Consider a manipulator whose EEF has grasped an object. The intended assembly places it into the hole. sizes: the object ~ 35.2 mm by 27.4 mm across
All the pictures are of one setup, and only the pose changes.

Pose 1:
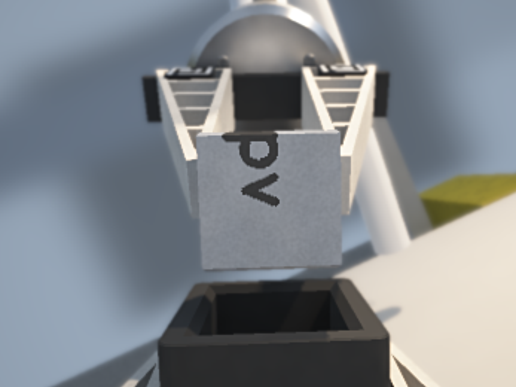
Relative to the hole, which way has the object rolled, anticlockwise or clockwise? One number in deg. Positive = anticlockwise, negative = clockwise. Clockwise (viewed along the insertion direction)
0.0

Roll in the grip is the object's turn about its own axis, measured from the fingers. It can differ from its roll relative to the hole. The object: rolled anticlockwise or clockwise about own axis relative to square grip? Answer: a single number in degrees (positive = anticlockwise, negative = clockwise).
0.0

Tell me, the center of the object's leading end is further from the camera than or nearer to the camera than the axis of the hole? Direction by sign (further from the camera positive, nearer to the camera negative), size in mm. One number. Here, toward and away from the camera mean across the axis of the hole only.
0

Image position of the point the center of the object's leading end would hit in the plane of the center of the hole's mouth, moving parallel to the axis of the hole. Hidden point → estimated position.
[273, 303]

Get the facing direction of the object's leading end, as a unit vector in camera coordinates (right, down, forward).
[0.02, 0.99, 0.13]

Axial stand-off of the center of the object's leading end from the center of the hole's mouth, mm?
11 mm

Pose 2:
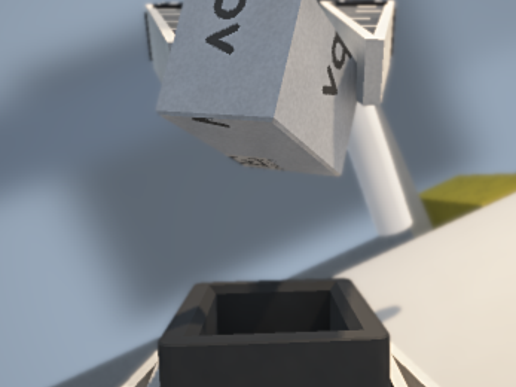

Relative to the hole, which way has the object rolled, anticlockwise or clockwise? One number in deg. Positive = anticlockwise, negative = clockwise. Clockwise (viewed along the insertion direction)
-29.4

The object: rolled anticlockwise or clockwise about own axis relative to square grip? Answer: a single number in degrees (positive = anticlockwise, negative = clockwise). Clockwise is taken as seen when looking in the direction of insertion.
-27.7

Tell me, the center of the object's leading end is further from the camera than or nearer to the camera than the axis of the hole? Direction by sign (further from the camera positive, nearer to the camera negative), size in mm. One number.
-3

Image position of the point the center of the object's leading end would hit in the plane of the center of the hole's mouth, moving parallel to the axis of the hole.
[260, 307]

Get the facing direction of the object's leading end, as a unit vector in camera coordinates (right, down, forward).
[-0.22, 0.97, -0.11]

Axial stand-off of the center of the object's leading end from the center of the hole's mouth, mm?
36 mm

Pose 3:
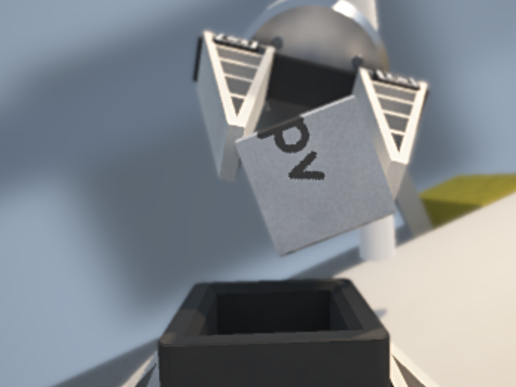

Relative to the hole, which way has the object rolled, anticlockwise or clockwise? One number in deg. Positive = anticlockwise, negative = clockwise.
0.0

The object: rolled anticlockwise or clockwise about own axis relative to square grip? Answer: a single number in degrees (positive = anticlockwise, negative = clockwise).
-1.6

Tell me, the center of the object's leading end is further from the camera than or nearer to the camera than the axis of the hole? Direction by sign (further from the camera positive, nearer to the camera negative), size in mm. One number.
11

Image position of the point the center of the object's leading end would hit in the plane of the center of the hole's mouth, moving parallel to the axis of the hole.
[331, 291]

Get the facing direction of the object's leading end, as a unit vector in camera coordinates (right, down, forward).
[0.36, 0.93, 0.08]

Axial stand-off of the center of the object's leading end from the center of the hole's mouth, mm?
16 mm

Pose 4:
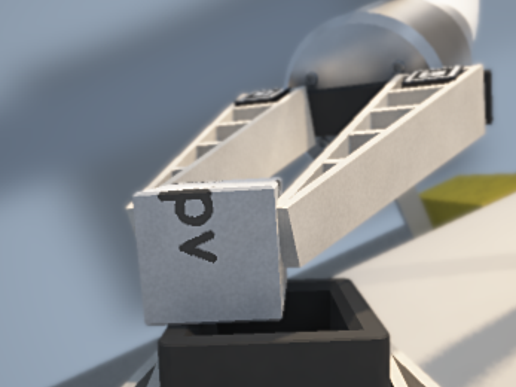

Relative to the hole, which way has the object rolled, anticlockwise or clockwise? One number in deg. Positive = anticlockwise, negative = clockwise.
-3.8

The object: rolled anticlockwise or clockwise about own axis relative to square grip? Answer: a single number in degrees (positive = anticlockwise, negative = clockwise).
25.8

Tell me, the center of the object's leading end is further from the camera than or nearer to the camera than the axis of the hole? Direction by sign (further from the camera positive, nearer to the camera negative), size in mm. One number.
1

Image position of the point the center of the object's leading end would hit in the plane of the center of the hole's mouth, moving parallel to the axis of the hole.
[226, 304]

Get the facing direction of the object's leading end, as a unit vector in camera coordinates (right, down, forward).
[0.06, 0.99, 0.15]

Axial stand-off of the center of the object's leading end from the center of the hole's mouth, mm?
1 mm

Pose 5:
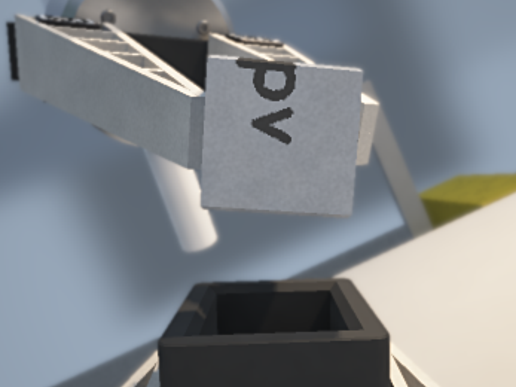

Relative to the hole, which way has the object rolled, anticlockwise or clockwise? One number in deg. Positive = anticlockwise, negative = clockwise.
3.5

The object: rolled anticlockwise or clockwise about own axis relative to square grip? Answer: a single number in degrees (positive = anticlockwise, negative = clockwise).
-22.7

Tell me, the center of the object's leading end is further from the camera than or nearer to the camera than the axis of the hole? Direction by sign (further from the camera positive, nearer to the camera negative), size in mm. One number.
-7

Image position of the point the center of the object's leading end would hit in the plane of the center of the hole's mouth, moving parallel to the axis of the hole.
[273, 312]

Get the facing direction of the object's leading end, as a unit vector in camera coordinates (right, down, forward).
[-0.07, 0.99, 0.09]

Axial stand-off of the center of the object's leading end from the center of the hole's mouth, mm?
23 mm

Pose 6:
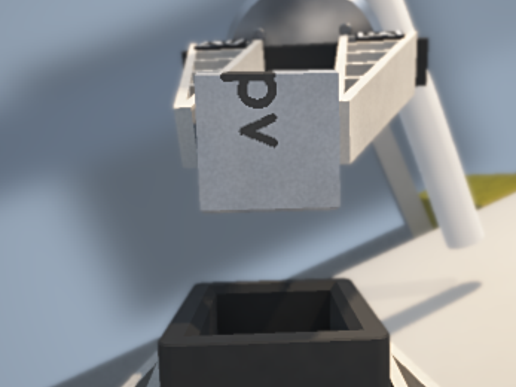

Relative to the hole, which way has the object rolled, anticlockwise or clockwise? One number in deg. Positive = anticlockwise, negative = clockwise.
0.0

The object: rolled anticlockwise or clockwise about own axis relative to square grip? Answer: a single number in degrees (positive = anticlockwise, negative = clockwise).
9.2

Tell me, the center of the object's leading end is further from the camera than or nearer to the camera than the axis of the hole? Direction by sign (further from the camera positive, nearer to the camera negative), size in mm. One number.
1

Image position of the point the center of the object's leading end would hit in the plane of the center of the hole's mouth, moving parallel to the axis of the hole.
[273, 302]

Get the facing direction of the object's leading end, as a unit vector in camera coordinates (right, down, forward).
[0.02, 0.99, 0.12]

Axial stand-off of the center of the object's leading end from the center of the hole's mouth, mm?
23 mm

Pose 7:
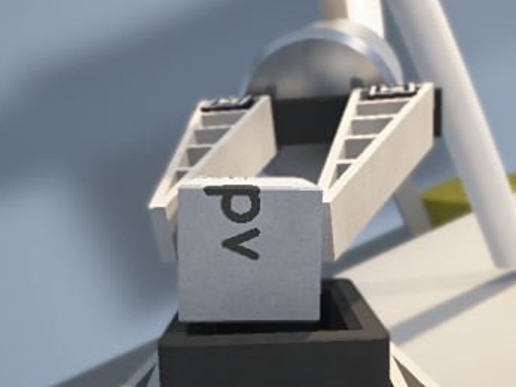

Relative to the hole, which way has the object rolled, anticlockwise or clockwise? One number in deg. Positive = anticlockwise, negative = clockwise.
2.4

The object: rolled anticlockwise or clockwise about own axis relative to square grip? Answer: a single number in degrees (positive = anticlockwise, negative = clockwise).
17.5

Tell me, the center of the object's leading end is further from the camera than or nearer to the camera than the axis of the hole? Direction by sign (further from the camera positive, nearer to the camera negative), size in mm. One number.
-1

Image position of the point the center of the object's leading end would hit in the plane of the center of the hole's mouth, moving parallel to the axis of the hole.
[249, 305]

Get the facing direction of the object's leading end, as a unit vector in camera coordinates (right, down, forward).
[-0.02, 0.99, 0.15]

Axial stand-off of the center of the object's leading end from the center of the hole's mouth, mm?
2 mm

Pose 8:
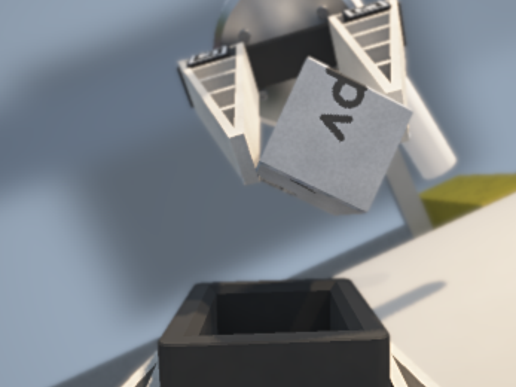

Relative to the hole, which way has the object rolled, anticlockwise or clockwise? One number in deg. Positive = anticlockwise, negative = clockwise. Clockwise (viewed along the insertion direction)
3.0

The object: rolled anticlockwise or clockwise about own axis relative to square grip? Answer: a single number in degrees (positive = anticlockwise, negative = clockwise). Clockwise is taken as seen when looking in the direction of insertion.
13.1

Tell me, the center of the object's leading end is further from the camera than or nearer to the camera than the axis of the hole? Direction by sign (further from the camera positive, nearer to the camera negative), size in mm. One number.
17

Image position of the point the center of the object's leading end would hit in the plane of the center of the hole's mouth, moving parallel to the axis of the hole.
[304, 285]

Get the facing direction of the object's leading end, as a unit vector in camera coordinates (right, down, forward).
[-0.42, 0.91, -0.03]

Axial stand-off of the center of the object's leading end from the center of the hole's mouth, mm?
24 mm
